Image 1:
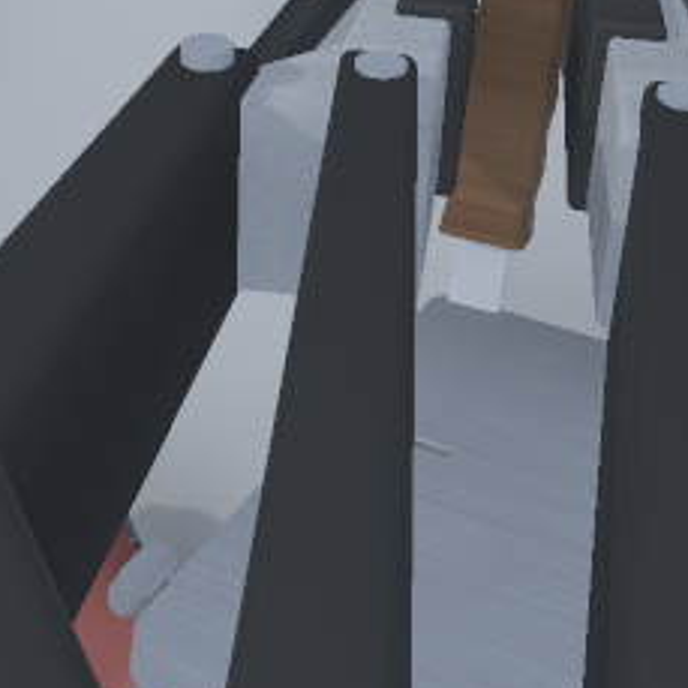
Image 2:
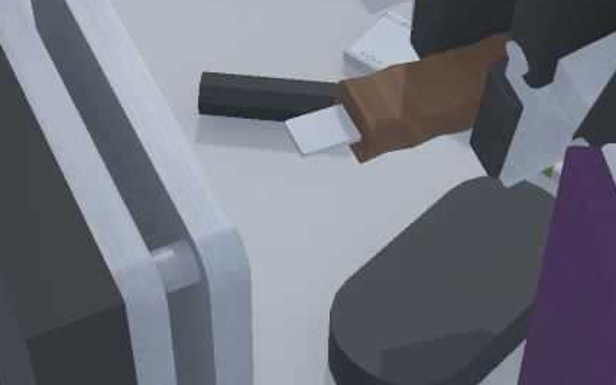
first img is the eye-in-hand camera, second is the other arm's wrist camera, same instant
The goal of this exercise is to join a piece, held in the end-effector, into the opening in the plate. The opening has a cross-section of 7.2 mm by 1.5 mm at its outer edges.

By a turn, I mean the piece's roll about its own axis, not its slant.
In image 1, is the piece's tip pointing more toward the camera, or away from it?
Away

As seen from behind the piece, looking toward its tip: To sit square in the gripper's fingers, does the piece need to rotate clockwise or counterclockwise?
Counterclockwise

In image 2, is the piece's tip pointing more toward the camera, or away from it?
Toward

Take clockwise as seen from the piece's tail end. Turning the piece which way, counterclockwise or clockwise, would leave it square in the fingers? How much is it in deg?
Counterclockwise, 12°

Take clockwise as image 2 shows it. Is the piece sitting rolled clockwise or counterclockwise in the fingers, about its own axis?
Counterclockwise
